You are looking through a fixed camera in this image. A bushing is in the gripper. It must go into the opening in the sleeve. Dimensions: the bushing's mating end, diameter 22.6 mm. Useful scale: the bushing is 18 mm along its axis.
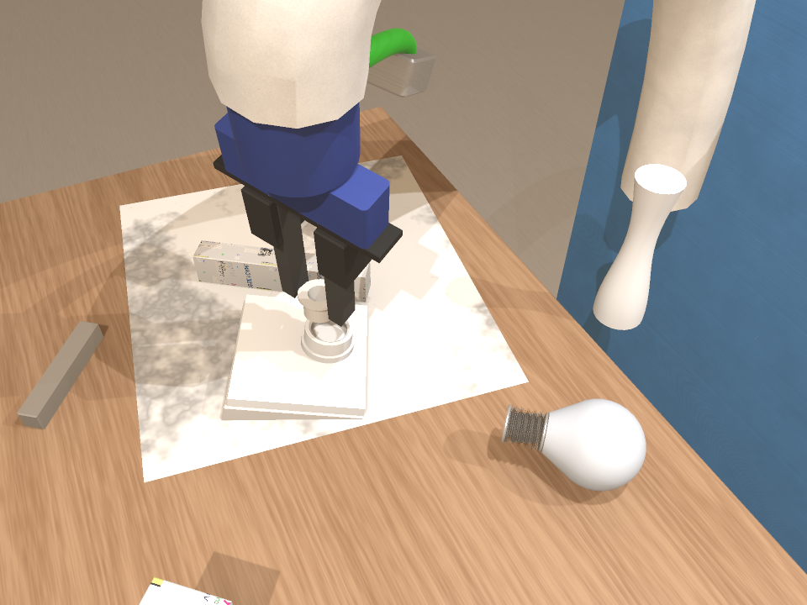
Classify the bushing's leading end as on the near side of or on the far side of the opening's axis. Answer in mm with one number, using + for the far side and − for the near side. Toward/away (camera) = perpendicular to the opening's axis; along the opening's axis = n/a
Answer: 6

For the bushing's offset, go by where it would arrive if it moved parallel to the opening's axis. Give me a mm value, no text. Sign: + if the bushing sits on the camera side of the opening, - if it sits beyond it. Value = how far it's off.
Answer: -6

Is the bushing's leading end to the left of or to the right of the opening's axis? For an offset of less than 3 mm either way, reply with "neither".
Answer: left

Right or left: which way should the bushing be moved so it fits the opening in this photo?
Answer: right

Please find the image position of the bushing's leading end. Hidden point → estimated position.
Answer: [319, 311]

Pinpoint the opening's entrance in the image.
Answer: [329, 326]

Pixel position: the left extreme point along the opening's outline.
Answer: [311, 324]

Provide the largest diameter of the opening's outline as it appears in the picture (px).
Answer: 36 px

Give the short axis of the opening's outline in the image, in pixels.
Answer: 27 px

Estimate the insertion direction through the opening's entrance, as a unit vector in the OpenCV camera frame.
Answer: [-0.15, 0.69, 0.71]

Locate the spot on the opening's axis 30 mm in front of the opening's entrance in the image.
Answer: [332, 297]

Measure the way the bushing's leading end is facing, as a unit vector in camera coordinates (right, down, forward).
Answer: [-0.07, 0.73, 0.68]

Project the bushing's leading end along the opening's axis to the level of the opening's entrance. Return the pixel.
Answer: [319, 319]

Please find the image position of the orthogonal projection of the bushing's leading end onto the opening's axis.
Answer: [330, 319]
